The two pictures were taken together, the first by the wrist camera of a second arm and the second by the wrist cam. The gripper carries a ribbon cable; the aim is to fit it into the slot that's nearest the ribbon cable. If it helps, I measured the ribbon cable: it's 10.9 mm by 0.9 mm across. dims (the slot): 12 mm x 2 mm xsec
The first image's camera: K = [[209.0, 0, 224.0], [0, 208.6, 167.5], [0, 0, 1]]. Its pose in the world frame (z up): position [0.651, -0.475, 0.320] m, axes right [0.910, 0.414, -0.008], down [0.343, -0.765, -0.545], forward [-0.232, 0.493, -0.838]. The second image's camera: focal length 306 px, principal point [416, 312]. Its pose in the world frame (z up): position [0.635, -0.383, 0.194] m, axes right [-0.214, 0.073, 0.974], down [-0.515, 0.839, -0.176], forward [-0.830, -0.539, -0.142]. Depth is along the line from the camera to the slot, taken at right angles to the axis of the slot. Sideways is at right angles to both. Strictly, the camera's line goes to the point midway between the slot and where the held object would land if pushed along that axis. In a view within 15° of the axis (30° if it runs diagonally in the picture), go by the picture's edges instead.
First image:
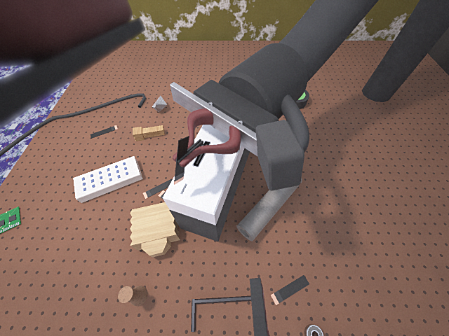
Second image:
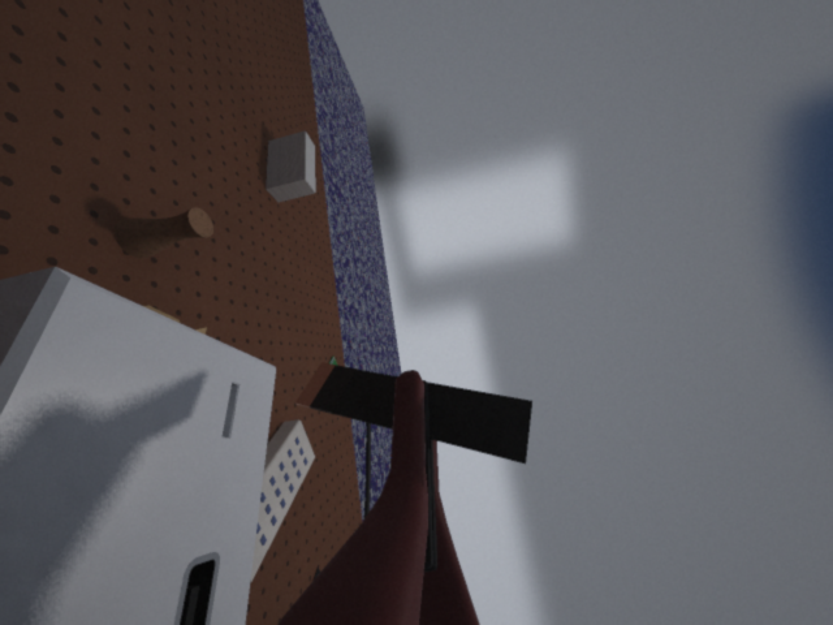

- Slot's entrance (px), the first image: [183, 188]
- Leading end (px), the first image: [178, 181]
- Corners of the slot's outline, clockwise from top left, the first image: [185, 183], [187, 183], [182, 194], [180, 193]
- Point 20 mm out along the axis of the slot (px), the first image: [180, 178]
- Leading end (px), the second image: [309, 382]
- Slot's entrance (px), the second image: [231, 409]
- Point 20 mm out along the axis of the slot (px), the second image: [311, 397]
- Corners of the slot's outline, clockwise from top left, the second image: [232, 382], [238, 384], [229, 437], [222, 436]
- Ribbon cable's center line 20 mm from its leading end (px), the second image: [386, 399]
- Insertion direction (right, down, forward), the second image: [-0.97, 0.18, 0.14]
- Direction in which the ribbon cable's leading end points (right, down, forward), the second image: [-0.91, -0.08, 0.40]
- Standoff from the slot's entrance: 19.5 mm
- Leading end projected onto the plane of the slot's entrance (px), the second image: [233, 394]
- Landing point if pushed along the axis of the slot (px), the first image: [182, 191]
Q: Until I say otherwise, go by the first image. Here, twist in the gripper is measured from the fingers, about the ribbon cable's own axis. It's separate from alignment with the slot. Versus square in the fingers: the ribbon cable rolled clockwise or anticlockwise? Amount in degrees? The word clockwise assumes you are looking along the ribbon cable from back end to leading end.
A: Clockwise, 0.8°
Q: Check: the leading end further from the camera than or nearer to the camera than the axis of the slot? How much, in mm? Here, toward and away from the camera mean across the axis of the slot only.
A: Nearer, 2.6 mm
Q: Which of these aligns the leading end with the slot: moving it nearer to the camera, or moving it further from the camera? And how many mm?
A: Further, 2.6 mm
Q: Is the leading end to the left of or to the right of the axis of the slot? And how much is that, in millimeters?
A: Left, 2.3 mm
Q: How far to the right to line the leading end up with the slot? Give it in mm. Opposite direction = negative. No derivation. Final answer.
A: +2.3
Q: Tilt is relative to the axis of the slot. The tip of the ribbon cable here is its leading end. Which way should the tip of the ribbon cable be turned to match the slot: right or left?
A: Right
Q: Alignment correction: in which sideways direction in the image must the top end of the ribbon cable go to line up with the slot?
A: Left
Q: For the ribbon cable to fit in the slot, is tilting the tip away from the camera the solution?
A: Yes
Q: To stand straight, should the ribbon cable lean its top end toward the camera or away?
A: toward
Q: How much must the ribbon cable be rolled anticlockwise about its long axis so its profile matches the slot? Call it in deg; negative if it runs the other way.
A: +20.4
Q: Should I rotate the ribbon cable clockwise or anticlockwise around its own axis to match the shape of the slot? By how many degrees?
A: Anticlockwise, 20.4°
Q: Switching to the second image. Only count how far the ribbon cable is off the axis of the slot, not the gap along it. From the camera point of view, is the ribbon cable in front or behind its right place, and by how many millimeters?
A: Behind, 0.8 mm
